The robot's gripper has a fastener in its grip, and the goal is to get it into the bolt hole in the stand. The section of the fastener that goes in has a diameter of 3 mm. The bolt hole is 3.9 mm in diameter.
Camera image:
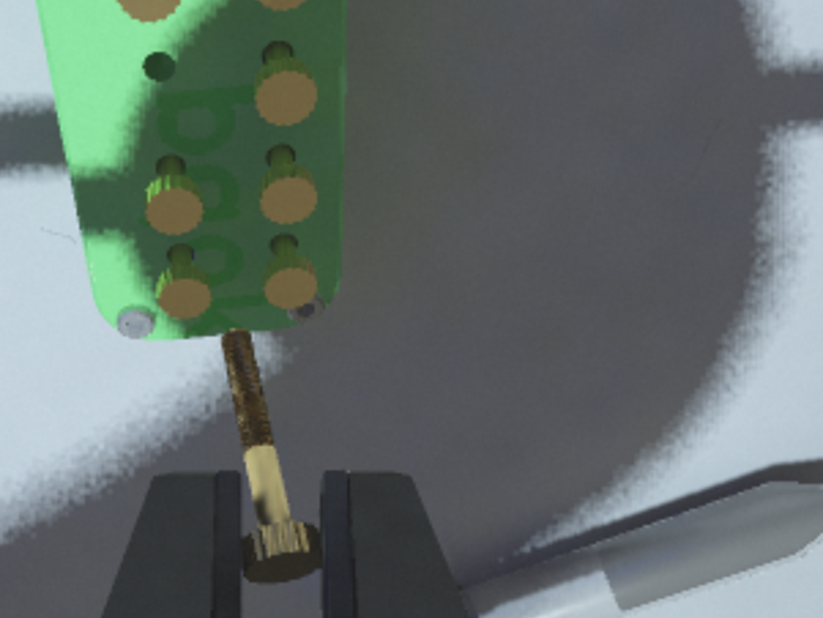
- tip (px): [235, 336]
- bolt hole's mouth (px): [159, 66]
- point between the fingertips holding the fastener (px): [281, 488]
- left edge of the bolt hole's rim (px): [142, 68]
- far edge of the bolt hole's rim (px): [160, 81]
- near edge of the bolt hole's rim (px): [157, 51]
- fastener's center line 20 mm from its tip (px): [276, 528]
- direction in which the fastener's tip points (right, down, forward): [-0.18, -0.89, 0.41]
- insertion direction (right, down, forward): [-0.09, -0.78, 0.62]
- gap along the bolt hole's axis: 47 mm
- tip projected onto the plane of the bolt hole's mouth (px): [201, 62]
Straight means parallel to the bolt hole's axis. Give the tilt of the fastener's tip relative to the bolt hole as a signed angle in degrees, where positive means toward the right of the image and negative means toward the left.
-5°
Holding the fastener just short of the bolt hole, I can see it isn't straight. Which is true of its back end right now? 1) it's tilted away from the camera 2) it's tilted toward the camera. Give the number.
1
